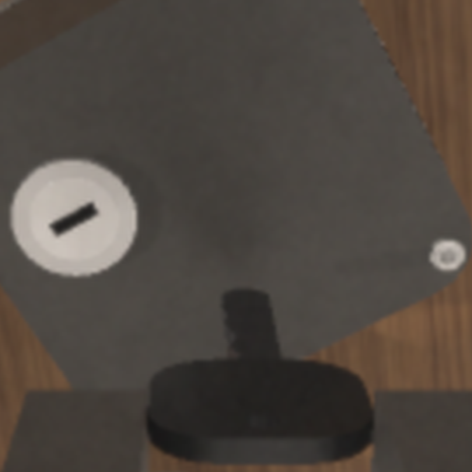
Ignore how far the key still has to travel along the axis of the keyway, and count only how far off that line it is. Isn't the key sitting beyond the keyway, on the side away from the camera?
Yes

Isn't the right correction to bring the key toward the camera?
Yes

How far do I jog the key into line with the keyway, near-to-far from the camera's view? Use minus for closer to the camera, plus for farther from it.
-10.2 mm

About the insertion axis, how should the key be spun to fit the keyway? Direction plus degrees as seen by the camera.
CCW 30°

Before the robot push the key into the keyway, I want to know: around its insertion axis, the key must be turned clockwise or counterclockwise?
Counterclockwise

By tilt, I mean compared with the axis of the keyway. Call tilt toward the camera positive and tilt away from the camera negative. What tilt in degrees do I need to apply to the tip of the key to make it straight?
+10°

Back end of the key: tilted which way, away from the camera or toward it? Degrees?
Toward the camera, 10°

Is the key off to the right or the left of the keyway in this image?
The right
